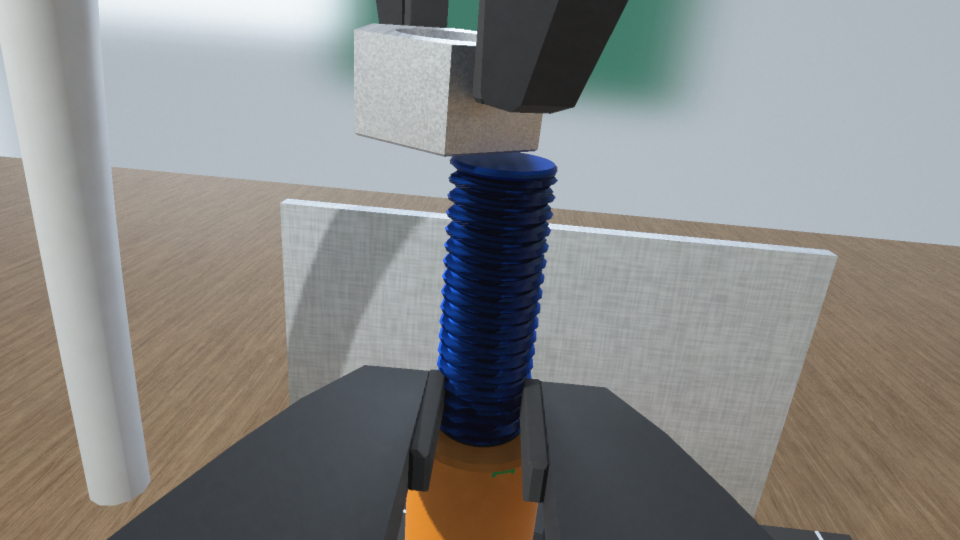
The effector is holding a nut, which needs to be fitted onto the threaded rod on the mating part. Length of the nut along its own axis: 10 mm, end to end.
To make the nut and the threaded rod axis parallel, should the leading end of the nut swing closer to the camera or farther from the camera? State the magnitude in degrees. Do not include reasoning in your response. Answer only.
closer, 4.0°

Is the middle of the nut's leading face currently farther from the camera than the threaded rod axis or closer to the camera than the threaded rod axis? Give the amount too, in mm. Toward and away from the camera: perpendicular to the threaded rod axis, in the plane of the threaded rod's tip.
farther, 4.7 mm

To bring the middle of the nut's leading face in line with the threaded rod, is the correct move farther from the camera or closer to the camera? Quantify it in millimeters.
closer, 4.7 mm

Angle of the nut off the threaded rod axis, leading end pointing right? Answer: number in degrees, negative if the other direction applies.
-0.9
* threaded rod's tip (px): (504, 159)
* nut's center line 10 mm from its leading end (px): (455, 37)
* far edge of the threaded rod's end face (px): (502, 150)
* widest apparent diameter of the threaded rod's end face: 107 px
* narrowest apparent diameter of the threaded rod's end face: 21 px
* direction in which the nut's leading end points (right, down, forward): [-0.09, 0.89, 0.44]
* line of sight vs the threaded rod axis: 79.1°
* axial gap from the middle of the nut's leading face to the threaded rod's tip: 1.7 mm
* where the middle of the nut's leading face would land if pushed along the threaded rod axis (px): (447, 147)
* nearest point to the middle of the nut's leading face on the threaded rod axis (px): (506, 143)
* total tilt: 4.1°
